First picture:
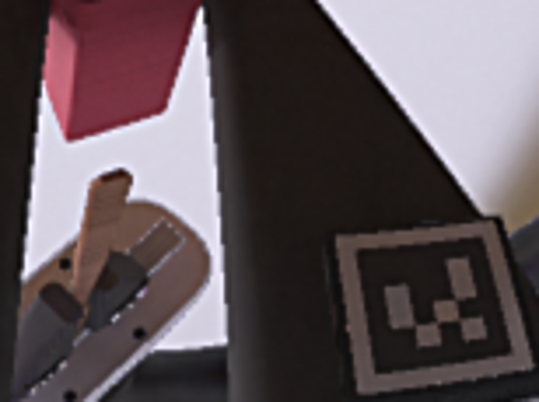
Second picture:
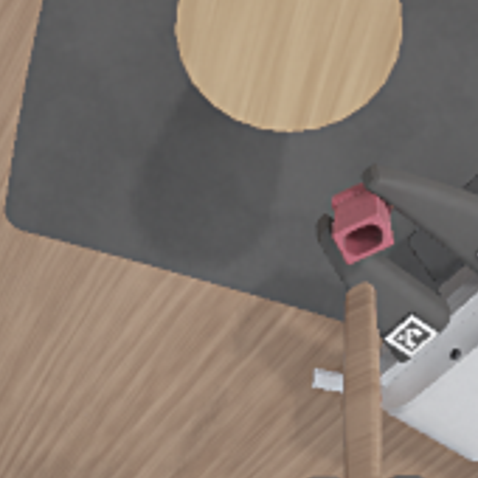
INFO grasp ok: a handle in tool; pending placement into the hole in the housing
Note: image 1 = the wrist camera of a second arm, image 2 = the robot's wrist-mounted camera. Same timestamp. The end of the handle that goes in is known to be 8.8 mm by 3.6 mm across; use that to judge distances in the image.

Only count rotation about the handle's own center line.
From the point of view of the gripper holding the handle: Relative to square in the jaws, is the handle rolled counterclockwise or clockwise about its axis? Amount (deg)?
counterclockwise, 25.7 deg
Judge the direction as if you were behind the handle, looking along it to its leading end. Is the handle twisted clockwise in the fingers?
no
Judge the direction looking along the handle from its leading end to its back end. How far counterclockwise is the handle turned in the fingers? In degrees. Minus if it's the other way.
-25.7
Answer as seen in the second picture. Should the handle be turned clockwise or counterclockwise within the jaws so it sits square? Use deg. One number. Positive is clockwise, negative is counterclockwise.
25.7
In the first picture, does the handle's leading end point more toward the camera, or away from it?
toward
